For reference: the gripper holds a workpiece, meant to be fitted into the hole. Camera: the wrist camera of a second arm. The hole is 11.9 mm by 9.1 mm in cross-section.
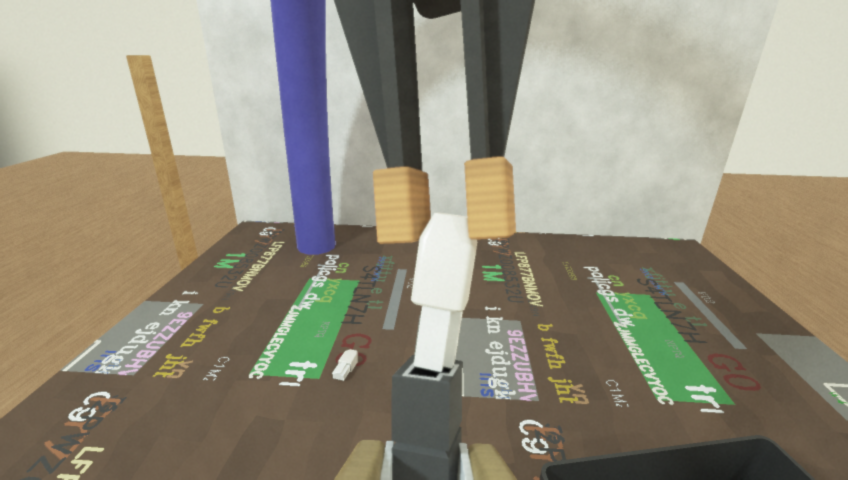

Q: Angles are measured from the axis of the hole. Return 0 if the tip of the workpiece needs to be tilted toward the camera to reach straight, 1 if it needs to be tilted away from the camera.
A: 0
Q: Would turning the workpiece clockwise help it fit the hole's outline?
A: Yes.
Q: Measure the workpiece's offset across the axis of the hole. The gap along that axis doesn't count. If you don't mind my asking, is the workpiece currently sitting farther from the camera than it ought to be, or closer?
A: farther
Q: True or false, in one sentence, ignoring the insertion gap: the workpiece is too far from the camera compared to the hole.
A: True, it is too far from the camera.
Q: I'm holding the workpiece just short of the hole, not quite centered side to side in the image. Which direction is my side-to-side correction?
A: Leftward.
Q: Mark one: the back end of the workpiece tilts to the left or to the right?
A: right
